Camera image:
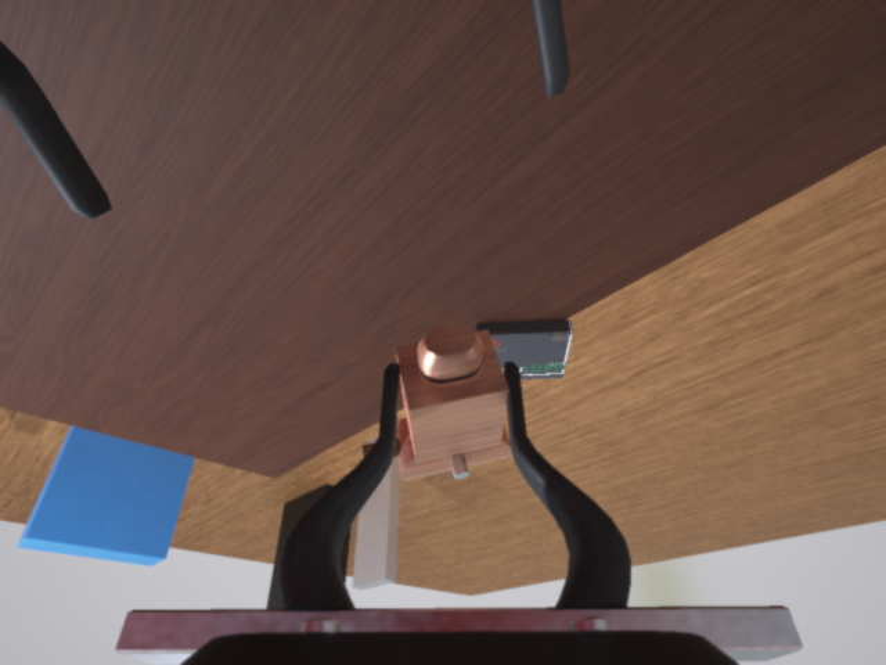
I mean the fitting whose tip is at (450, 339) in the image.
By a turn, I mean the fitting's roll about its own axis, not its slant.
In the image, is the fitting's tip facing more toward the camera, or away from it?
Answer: Toward
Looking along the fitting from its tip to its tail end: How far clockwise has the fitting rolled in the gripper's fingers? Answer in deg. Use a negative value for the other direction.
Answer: -13
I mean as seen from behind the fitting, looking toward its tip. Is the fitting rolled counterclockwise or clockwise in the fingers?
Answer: Clockwise
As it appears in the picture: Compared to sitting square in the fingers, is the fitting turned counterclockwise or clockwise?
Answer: Counterclockwise
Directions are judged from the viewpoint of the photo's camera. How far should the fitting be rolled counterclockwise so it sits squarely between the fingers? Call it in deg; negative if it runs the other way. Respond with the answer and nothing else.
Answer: -13
